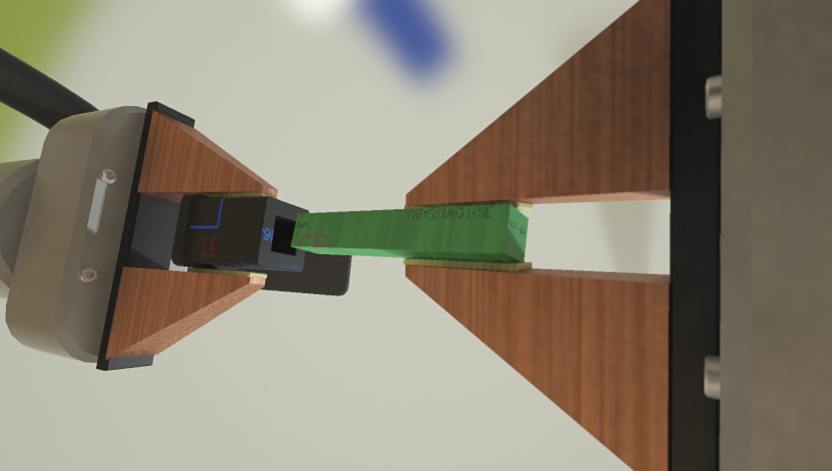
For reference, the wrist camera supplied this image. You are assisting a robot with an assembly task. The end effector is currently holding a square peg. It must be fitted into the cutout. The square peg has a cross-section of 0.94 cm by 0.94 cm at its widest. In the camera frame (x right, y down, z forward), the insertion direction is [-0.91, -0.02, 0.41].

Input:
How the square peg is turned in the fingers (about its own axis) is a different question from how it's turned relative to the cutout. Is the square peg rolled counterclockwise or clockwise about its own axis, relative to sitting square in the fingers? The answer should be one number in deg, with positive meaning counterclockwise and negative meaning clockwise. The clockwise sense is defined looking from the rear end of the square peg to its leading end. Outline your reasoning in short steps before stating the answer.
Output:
Across its leading end, its midline runs from (304, 250) to (311, 218)
Square in the fingers, that would run from (307, 250) to (307, 217)
So it's rolled about 14° clockwise
So: -14
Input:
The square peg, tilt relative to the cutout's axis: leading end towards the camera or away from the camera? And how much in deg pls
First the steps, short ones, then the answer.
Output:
If it were straight, the square peg would be seen about 51° from end-on
It's seen about 39° from end-on
Its rear end leans 51 - 39 = 12° towards the camera, so its leading end points away from the camera
So: away, 12 degrees
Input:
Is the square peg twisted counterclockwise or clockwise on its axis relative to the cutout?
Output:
clockwise
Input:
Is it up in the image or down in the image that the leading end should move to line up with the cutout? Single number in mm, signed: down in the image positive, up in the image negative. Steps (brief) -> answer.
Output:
Leading end at (307, 234), cutout at (286, 236)
Gap along the axis ≈ 11.7 mm
Pushed straight in, it lands at (276, 233)
Its miss has a component of 2.3 px up in the image
Scale that way ≈ 3.32 px/mm
Offset = 2.3 / 3.32 = 0.7 mm
So: +0.7
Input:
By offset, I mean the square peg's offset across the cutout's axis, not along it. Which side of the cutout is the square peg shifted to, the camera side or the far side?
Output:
The camera side, 4.3 mm.
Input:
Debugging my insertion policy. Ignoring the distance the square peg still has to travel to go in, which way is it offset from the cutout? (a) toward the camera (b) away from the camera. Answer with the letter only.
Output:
a
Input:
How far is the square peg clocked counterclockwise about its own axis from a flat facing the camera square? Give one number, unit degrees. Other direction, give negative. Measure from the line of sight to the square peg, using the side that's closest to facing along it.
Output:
-15
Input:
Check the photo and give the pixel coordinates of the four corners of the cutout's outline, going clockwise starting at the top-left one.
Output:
(276, 215), (299, 222), (295, 255), (271, 250)
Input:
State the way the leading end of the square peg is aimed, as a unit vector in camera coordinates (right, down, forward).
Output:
[-0.80, 0.00, 0.60]
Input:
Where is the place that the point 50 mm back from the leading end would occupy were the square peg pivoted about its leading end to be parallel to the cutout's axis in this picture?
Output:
(479, 237)
